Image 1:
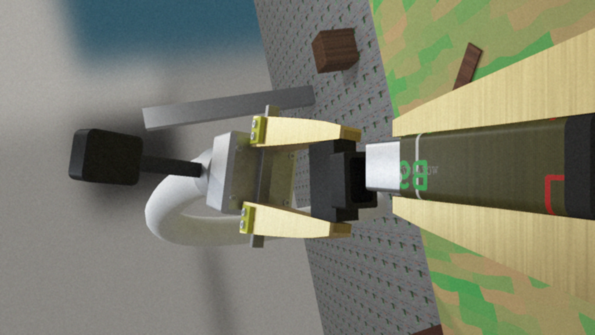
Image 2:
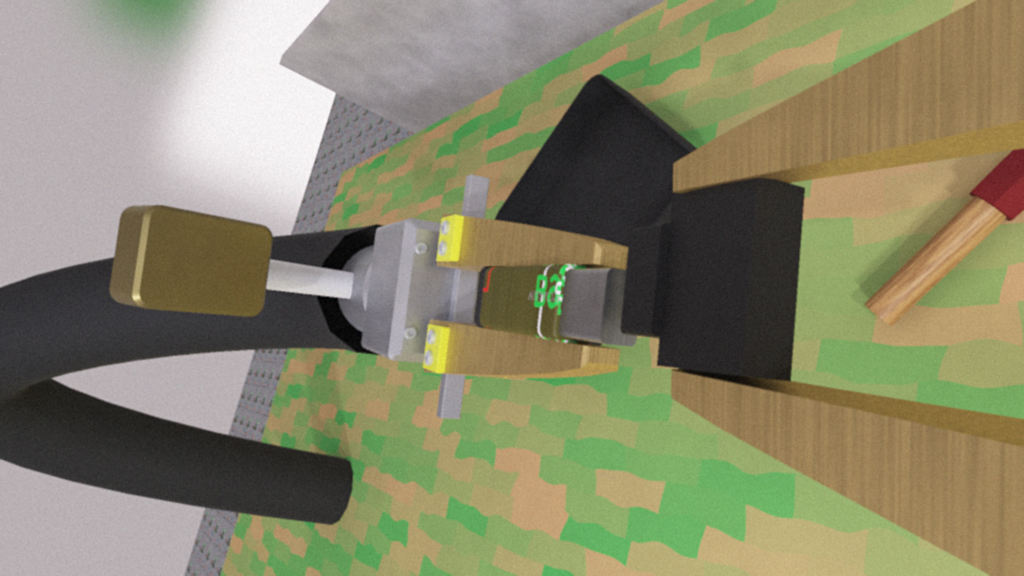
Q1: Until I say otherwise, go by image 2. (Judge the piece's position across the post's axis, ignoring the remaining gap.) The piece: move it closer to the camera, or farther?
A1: Closer

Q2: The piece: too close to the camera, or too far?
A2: Too far

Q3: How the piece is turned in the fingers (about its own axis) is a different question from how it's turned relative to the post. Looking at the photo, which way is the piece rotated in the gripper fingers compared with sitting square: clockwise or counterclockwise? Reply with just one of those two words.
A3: clockwise

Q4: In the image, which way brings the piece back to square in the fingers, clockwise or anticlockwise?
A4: anticlockwise

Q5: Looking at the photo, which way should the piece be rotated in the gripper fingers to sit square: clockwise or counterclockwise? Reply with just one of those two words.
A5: counterclockwise

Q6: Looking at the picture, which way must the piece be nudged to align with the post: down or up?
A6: Down

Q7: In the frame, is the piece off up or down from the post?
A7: up

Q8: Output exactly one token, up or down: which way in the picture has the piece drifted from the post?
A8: up

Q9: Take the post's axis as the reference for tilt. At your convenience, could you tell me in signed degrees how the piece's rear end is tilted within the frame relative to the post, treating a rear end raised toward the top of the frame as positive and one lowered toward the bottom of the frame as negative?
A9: +3°

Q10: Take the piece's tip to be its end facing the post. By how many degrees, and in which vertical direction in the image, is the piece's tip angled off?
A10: 3° down
